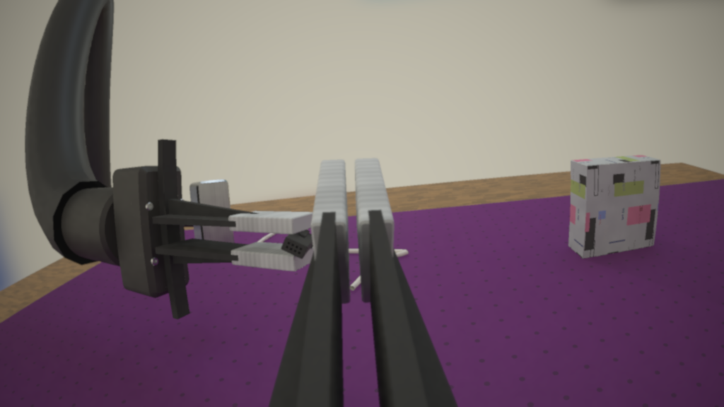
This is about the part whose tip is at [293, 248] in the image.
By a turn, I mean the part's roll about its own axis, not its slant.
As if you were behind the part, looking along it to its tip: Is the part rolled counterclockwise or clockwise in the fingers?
counterclockwise

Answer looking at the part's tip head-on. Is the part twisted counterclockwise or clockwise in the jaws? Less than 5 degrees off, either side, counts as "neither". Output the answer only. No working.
clockwise
